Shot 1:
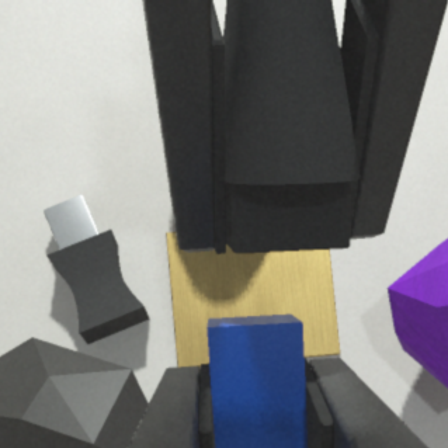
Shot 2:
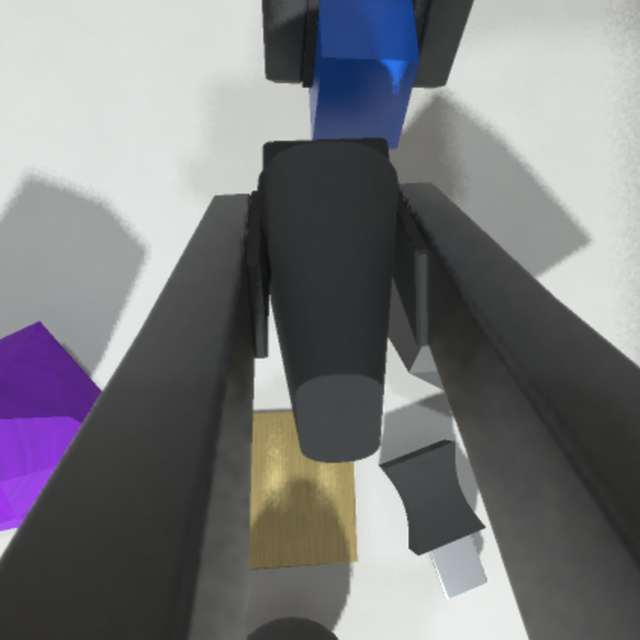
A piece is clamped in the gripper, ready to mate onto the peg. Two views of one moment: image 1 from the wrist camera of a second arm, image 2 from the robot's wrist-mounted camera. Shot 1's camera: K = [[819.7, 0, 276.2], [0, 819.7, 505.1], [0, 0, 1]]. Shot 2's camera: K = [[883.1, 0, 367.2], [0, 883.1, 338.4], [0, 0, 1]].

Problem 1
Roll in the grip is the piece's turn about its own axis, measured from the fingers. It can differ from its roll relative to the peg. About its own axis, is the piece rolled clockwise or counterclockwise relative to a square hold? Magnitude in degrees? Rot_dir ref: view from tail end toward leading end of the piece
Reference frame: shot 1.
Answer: 0°
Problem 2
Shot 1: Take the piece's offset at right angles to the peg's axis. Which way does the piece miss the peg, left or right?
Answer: right
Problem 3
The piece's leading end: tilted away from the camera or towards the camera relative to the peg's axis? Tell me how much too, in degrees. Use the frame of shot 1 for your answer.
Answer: Away, 8°
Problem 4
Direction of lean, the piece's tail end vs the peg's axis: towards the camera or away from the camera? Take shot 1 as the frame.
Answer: Towards
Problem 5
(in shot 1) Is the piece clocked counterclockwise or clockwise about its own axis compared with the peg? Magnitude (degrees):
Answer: Counterclockwise, 6°
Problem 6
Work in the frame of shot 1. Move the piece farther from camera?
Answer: No
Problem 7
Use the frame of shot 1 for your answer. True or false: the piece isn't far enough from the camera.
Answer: False
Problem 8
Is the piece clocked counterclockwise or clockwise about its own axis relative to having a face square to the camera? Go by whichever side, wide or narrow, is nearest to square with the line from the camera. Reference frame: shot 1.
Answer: Counterclockwise
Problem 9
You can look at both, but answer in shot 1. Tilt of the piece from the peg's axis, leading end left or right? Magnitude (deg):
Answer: Left, 1°
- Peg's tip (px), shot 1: (252, 320)
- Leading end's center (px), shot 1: (279, 241)
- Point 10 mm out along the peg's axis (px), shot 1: (248, 258)
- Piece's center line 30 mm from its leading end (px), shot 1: (275, 42)
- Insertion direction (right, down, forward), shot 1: [0.05, 0.96, 0.28]
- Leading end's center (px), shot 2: (326, 196)
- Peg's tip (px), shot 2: (362, 106)
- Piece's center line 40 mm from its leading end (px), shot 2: (339, 411)
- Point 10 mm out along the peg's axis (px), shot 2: (366, 157)
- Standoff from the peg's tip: 12.5 mm
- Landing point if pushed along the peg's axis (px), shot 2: (323, 135)
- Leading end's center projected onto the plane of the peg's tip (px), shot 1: (283, 315)
